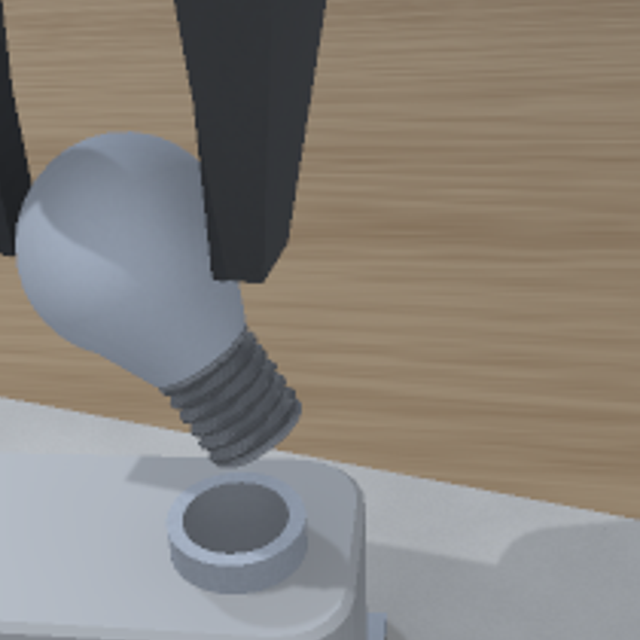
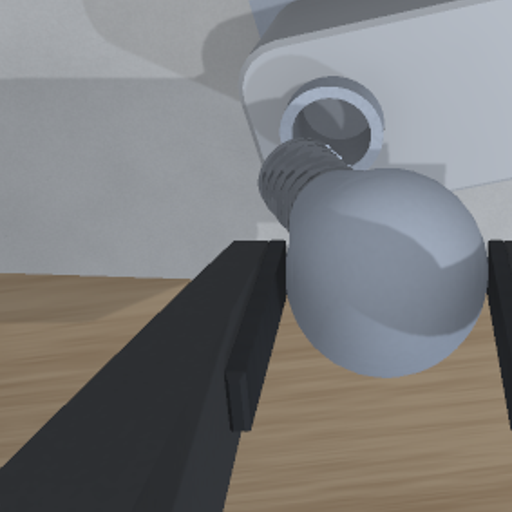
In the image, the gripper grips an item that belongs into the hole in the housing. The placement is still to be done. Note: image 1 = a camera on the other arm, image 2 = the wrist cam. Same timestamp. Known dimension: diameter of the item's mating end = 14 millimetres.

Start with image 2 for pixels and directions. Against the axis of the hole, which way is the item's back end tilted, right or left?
right
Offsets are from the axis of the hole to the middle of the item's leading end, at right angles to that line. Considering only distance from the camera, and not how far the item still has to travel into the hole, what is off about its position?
It is too far from the camera
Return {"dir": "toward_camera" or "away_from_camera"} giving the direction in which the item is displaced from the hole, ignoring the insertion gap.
{"dir": "away_from_camera"}
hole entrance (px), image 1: (235, 517)
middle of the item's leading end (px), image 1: (258, 435)
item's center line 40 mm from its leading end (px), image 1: (75, 178)
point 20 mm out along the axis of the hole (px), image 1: (223, 401)
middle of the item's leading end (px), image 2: (296, 174)
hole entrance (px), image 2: (331, 134)
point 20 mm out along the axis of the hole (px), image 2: (318, 187)
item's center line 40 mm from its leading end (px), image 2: (428, 312)
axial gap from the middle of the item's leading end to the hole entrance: 14.9 mm
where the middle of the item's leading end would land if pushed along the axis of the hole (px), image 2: (308, 136)
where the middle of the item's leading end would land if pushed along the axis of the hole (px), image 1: (265, 521)
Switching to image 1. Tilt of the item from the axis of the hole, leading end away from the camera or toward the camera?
toward
